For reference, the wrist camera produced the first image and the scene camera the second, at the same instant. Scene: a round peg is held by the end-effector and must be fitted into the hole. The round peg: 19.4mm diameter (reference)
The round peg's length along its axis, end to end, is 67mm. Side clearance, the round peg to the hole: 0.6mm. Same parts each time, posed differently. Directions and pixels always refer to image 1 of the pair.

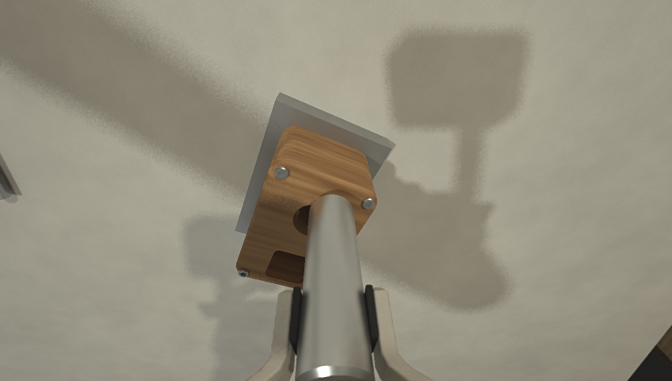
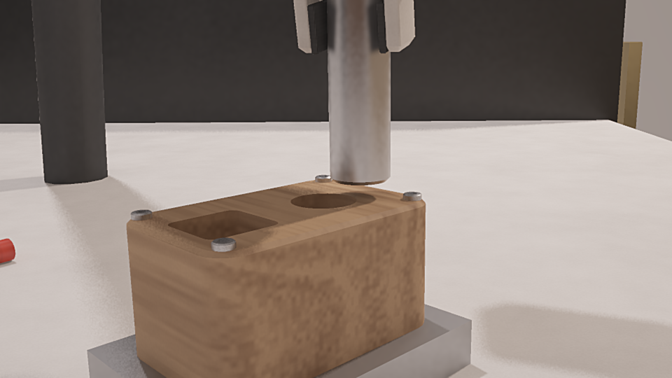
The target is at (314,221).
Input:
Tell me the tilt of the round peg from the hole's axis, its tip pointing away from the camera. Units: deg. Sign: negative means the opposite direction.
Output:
0
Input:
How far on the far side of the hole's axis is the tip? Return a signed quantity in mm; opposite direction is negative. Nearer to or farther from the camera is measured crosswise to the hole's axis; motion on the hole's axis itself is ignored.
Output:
-11
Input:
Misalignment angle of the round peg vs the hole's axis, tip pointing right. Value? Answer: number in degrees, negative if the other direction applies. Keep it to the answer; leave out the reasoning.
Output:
0
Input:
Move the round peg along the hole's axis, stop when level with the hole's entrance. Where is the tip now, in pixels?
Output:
(331,203)

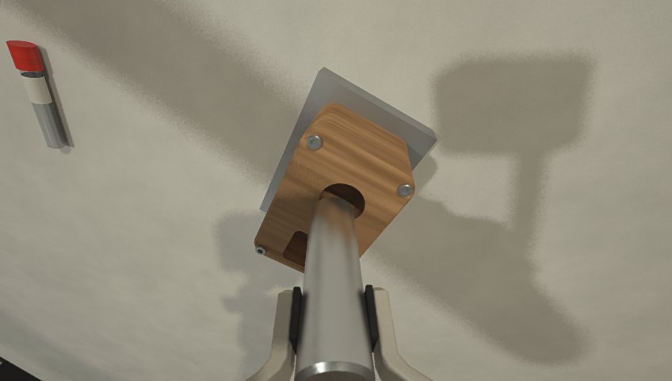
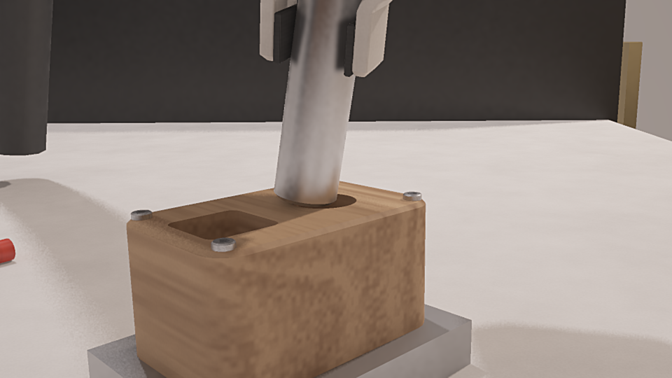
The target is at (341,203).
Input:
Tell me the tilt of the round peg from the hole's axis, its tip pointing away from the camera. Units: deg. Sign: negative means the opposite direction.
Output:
2
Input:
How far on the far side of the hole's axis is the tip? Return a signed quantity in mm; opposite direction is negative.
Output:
6
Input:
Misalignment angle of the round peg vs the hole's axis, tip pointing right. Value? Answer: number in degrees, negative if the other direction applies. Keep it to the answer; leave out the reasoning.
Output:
-9
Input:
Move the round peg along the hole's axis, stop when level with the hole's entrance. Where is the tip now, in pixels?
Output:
(332,211)
